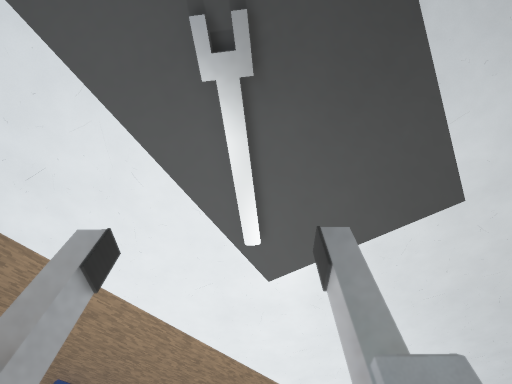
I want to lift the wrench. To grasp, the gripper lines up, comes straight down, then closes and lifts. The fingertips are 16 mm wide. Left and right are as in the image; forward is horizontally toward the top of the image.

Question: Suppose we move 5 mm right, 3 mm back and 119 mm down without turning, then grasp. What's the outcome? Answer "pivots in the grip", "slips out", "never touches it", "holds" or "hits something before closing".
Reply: holds
